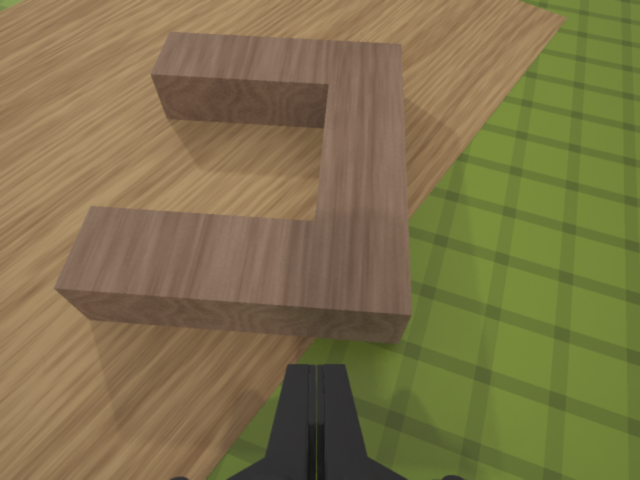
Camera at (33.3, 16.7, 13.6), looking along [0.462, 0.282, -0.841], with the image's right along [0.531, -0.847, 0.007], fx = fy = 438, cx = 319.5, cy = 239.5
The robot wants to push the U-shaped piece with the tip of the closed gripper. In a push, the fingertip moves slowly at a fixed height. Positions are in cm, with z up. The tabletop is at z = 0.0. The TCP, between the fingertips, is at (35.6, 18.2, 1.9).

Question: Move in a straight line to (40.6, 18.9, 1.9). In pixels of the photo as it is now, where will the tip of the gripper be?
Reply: (381, 245)

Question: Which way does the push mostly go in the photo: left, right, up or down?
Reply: up

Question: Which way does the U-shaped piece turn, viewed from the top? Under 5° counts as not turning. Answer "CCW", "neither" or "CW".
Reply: CCW
